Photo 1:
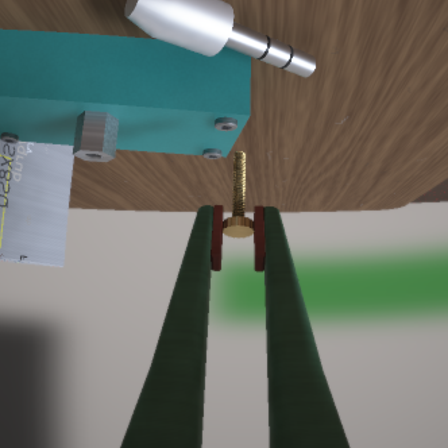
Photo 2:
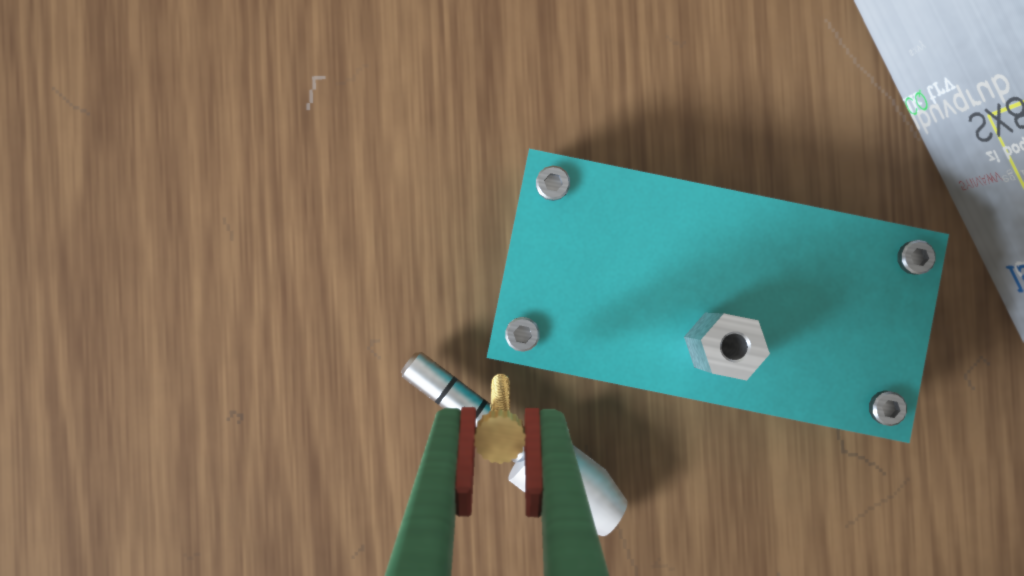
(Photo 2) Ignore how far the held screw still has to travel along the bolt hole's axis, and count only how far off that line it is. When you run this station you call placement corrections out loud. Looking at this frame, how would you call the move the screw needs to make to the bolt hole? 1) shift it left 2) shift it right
2
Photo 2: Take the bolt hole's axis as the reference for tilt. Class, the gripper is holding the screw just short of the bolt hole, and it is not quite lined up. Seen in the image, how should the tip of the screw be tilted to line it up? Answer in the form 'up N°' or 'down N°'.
down 16.3°
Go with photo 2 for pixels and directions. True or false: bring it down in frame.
False
